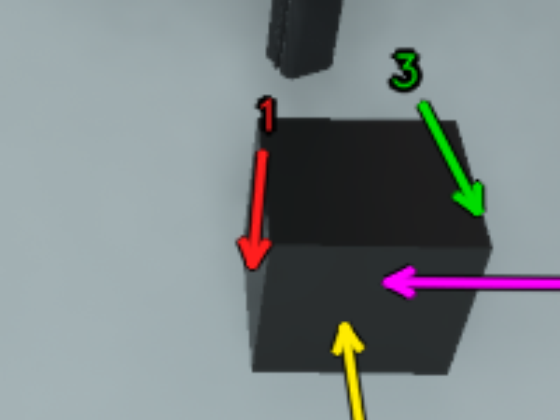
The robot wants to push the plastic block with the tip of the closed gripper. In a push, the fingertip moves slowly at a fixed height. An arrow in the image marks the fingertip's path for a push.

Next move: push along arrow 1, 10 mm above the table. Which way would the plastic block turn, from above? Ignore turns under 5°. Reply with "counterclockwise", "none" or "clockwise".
counterclockwise
